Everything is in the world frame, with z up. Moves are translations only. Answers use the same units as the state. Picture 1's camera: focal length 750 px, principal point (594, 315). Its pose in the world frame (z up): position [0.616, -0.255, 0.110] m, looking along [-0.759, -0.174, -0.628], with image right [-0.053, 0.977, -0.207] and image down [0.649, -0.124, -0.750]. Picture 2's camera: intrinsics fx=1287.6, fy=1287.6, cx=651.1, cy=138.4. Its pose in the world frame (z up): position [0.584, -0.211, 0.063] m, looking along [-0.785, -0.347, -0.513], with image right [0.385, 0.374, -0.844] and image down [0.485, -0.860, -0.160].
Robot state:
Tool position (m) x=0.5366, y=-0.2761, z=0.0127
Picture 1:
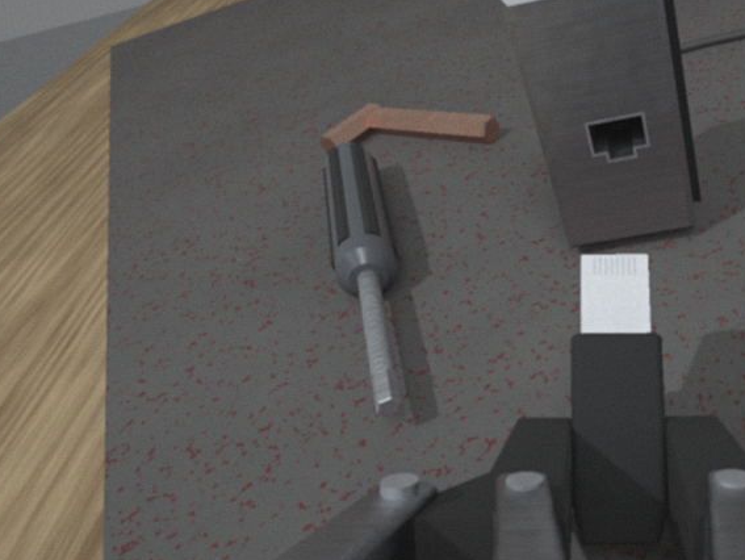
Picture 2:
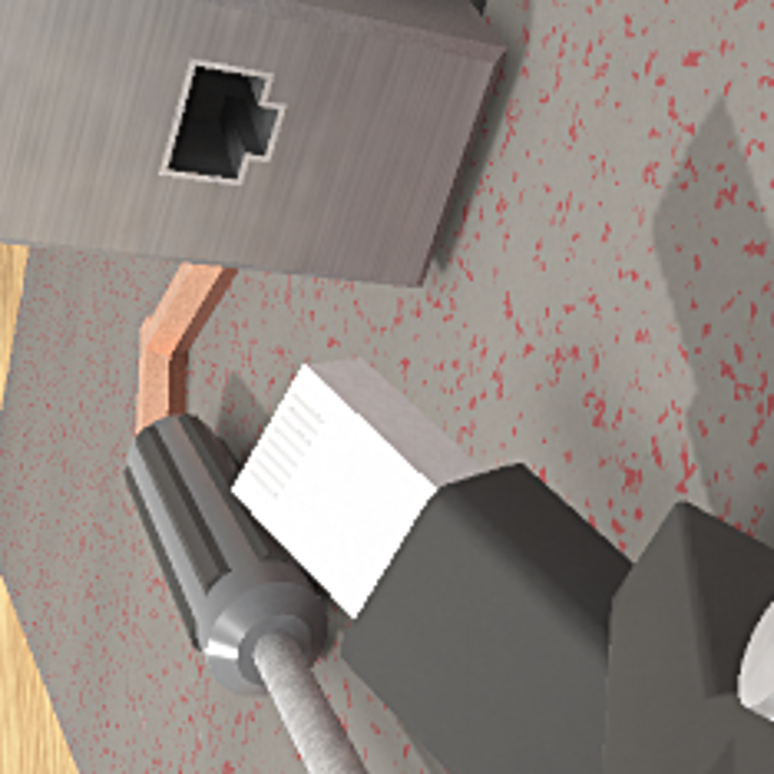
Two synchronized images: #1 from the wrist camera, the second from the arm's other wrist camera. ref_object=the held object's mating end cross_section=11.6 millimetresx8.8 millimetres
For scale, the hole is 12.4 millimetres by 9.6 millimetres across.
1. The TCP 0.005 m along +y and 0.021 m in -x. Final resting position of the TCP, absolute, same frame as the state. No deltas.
x=0.5156, y=-0.2711, z=0.0127
